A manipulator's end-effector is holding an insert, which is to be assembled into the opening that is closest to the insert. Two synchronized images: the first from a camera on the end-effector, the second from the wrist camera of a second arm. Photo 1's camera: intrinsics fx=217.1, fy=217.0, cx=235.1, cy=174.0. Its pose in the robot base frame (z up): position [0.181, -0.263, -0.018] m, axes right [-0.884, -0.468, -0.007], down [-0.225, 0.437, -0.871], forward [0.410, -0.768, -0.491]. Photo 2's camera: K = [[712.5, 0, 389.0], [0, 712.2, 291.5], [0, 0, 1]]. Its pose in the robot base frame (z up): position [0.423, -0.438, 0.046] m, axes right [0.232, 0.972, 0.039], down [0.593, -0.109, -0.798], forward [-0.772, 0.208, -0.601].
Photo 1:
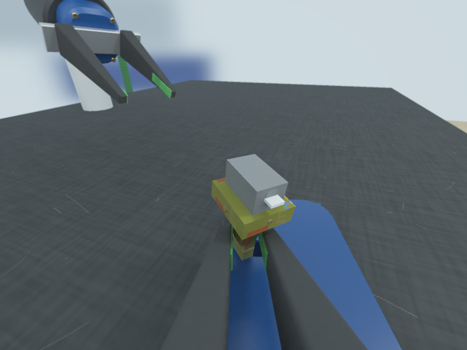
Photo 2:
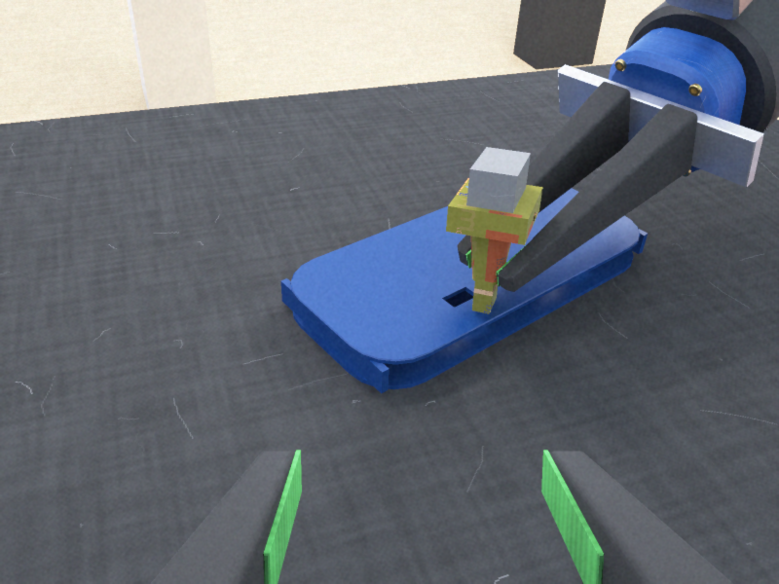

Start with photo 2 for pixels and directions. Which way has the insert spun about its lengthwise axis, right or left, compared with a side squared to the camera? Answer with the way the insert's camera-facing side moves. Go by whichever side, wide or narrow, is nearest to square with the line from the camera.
Left
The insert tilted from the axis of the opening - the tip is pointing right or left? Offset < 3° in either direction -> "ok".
ok
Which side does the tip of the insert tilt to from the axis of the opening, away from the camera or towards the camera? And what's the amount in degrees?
7.5° towards
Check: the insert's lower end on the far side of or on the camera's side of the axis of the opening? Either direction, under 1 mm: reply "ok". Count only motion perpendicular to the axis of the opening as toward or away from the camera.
Camera's side
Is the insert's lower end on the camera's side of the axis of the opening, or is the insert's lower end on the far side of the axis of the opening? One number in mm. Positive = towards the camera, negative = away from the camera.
4.4
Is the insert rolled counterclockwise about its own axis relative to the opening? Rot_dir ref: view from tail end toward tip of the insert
Yes
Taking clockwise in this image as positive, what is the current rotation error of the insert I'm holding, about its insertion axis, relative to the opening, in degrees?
-31.9°
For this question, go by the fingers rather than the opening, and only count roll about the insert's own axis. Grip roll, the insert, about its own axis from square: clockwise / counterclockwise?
Counterclockwise
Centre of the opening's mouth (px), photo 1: (258, 248)
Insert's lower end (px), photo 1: (241, 250)
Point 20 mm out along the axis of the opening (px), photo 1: (259, 223)
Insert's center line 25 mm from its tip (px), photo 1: (246, 221)
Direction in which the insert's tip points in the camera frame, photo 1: [-0.09, 0.82, 0.56]
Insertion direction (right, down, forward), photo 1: [0.01, 0.87, 0.49]
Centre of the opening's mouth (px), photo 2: (460, 296)
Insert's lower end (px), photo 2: (484, 304)
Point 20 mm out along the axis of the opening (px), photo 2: (465, 254)
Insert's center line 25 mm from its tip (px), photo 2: (491, 246)
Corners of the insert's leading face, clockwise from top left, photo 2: (479, 296), (495, 299), (489, 314), (472, 310)
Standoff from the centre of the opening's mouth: 1.0 mm
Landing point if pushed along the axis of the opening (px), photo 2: (483, 306)
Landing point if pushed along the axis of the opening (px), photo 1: (241, 251)
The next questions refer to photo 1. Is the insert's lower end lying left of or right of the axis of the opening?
Left
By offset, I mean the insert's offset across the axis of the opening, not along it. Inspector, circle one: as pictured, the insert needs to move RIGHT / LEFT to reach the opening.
Right
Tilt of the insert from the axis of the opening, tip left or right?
Left
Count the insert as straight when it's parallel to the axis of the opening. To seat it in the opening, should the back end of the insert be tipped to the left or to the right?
left
